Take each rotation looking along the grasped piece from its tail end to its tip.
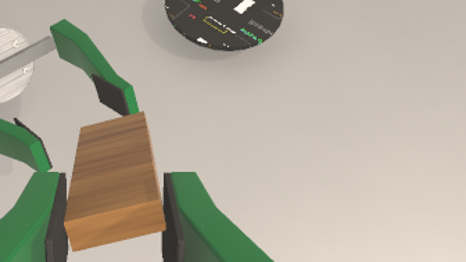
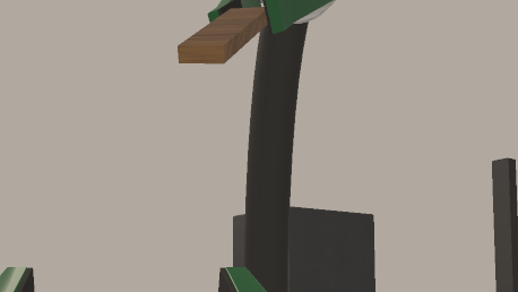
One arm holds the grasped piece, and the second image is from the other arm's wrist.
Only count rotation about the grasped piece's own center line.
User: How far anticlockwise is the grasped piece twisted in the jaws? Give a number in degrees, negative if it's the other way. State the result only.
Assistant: 15
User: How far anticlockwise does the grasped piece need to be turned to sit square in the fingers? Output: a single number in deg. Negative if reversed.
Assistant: -15
